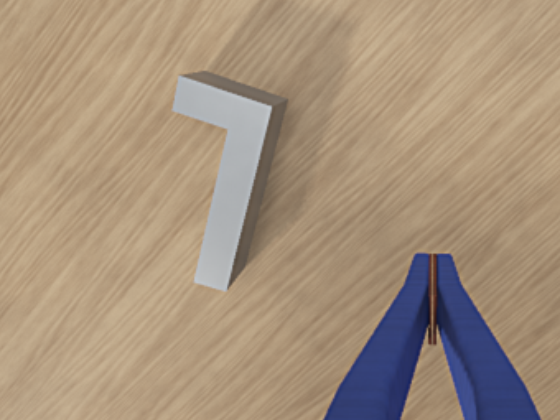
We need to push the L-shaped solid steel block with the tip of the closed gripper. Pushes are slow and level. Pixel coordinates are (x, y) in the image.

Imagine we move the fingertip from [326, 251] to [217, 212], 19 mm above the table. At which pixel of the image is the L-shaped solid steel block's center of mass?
[236, 172]

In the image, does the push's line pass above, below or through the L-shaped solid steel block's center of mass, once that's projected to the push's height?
Below it

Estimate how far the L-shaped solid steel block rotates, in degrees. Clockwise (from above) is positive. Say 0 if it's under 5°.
24
